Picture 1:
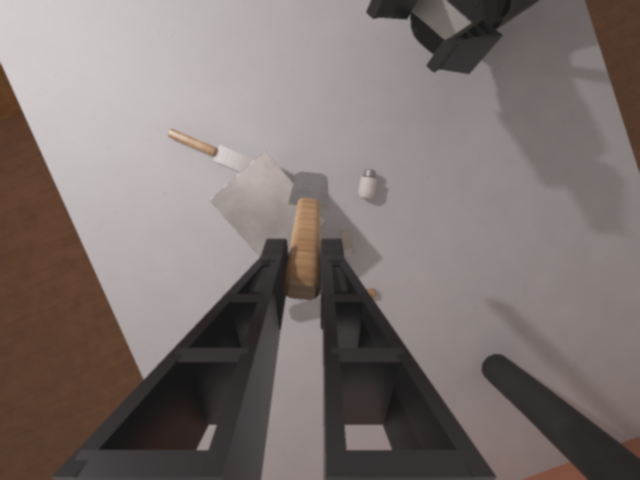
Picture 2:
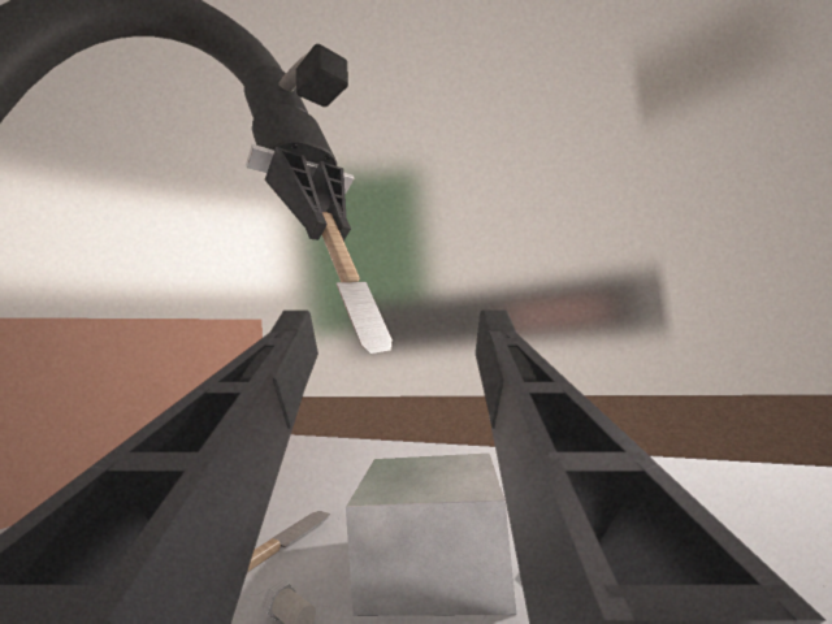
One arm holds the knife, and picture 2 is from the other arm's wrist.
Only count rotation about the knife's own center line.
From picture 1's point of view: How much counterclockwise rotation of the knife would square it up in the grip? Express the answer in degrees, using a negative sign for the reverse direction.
+6
